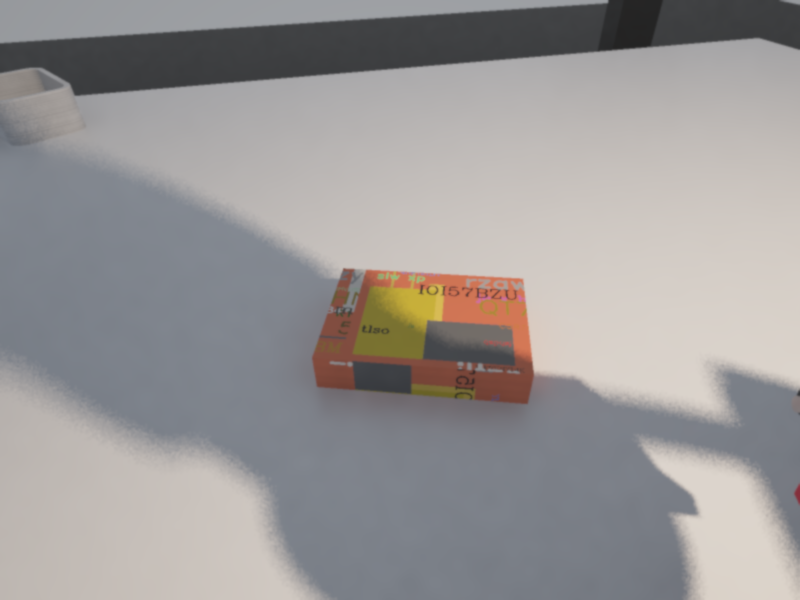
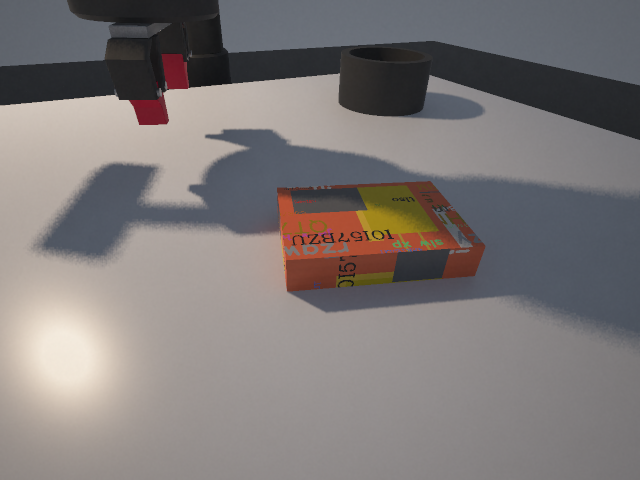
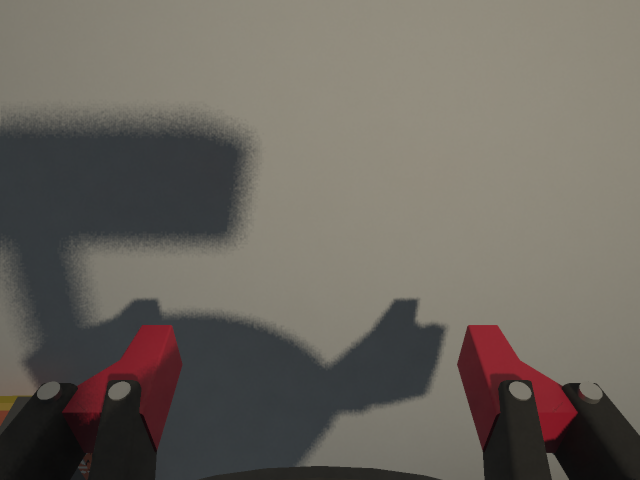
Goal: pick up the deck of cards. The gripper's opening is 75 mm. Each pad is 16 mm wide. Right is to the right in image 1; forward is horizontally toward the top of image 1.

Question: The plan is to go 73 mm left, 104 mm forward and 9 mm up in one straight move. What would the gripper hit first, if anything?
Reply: Nothing
